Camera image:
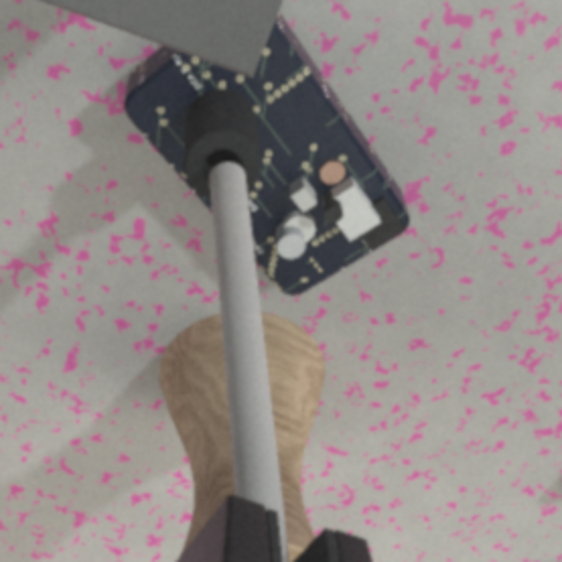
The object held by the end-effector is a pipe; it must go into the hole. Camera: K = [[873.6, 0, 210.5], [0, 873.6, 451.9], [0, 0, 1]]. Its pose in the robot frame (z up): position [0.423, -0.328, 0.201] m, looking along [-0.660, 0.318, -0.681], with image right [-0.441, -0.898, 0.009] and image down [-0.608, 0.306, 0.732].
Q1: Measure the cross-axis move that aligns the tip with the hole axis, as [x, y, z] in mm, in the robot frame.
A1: [0.8, 0.5, 0.0]
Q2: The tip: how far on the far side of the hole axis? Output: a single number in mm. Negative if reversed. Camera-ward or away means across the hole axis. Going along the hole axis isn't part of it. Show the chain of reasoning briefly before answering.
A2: Tip at (227, 177), hole at (222, 168)
Gap along the axis ≈ 2.3 mm
Pushed straight in, it lands at (227, 170)
Its miss has a component of 2.7 px away from the camera
Scale that way ≈ 4.96 px/mm
Offset = 2.7 / 4.96 = 0.5 mm
So: 0.5
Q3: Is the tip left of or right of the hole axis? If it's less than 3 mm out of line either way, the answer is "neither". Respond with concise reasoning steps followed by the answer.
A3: Tip at (227, 177), hole at (222, 168)
Gap along the axis ≈ 2.3 mm
Pushed straight in, it lands at (227, 170)
Its miss has a component of 4.4 px right
Scale that way ≈ 5.41 px/mm
Offset = 4.4 / 5.41 = 0.8 mm
So: neither
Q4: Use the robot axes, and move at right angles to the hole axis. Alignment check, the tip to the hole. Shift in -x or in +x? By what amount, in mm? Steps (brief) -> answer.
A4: Move right ≈ -0.8 mm, along [-0.40, -0.92, 0.00]
Move away from the camera ≈ -0.6 mm, along [-0.92, 0.40, 0.00]
x: -0.8 × -0.4 + -0.6 × -0.92 = 0.9 mm
So: +x, 0.9 mm
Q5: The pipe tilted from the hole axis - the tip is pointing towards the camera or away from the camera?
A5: towards
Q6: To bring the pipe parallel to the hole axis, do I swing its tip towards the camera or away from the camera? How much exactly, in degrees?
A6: away, 10°
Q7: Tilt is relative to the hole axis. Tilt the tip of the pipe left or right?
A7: Right
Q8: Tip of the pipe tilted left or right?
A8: Left
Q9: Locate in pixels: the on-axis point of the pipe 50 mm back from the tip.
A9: (249, 397)
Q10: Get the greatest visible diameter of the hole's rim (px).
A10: 37 px
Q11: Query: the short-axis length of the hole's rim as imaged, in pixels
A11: 33 px
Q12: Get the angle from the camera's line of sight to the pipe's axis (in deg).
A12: 40°
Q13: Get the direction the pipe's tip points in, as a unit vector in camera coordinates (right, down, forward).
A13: [-0.06, -0.84, 0.54]
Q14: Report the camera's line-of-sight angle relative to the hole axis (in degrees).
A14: 29°
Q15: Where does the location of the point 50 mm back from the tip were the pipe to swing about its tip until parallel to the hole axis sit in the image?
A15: (234, 356)
